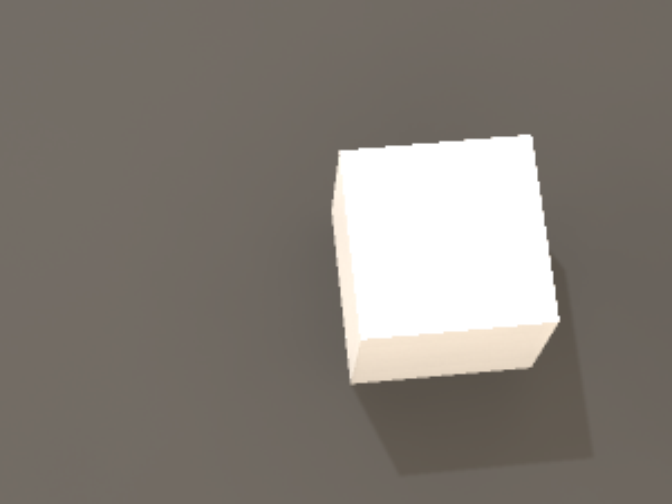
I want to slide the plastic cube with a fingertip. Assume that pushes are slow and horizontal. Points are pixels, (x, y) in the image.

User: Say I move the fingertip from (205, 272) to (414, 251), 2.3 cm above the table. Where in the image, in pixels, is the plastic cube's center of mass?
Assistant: (438, 262)

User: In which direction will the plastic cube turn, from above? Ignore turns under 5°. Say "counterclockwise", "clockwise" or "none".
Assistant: none
